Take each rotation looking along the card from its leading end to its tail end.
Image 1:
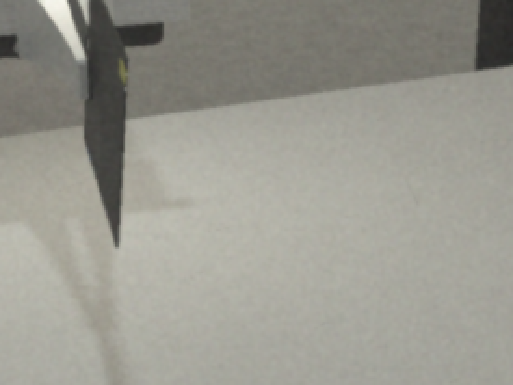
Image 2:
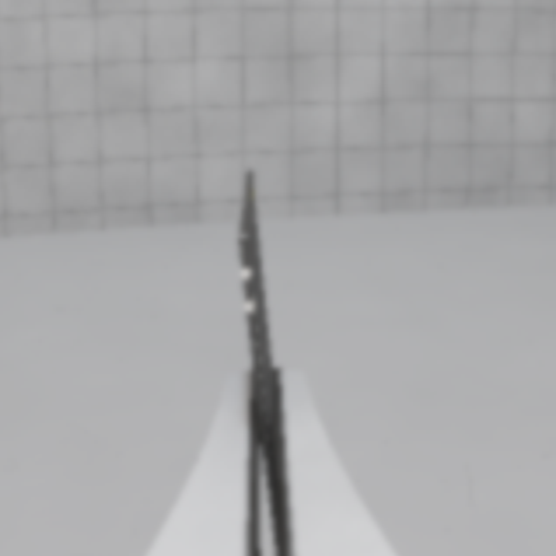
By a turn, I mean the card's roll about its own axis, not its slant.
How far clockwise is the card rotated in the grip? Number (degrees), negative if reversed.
5
